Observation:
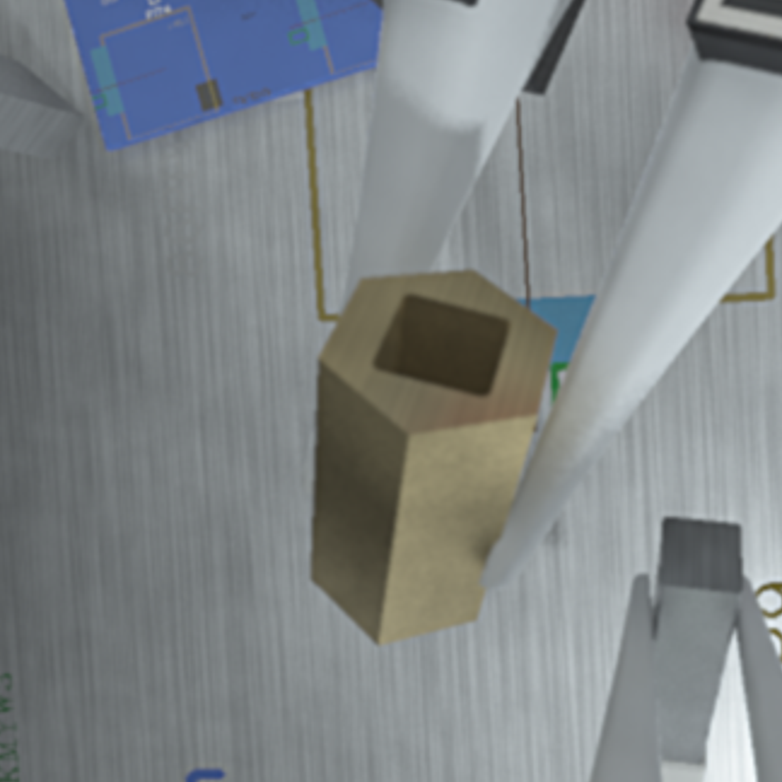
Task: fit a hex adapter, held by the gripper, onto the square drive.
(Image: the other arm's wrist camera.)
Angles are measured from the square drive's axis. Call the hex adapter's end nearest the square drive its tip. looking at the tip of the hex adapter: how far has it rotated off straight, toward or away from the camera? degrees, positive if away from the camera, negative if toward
+2°
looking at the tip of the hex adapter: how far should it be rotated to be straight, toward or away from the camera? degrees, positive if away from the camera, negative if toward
-2°
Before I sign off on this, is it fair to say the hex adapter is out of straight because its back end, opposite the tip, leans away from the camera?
No
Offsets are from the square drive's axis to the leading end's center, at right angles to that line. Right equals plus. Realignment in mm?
33.2 mm
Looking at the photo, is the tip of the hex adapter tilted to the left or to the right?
To the left.
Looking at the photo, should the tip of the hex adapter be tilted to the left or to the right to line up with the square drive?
To the right.
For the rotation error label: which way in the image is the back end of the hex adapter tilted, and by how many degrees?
Right, 13°
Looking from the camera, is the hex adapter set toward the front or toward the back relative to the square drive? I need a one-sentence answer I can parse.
It is set toward the front.
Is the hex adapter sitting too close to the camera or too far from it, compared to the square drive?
Too close
